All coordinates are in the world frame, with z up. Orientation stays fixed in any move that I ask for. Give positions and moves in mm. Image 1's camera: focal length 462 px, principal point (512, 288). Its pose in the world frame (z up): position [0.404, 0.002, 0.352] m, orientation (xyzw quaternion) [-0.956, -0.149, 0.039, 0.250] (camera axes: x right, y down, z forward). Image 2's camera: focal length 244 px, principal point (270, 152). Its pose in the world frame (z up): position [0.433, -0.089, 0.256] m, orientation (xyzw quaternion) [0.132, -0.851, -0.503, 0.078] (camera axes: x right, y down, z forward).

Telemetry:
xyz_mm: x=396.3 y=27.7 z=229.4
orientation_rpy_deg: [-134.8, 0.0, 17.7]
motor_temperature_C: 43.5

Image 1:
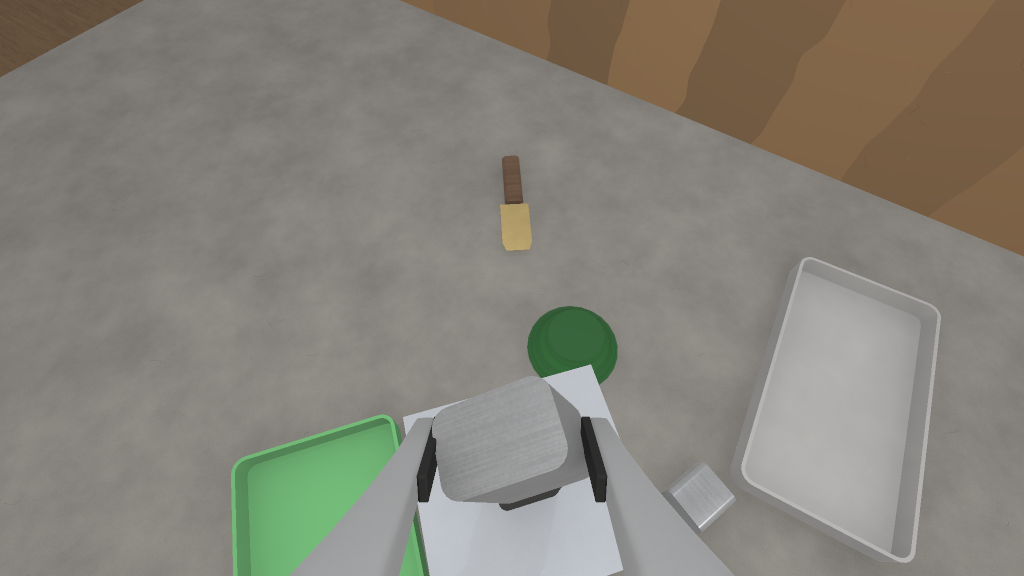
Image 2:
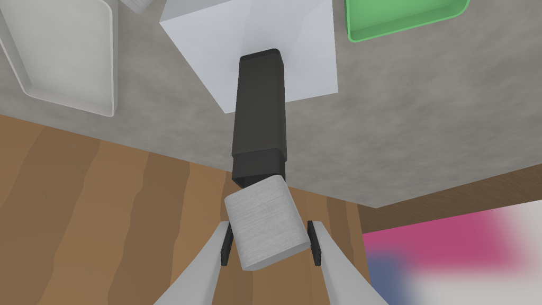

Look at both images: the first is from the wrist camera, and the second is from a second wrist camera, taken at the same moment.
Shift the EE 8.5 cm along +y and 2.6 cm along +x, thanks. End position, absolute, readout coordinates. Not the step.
x=422.3 y=112.7 z=229.4

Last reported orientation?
[-134.8, 0.0, 17.7]

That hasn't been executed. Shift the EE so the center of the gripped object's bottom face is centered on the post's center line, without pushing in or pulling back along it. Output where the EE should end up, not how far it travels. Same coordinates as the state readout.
x=394.3 y=30.7 z=229.4
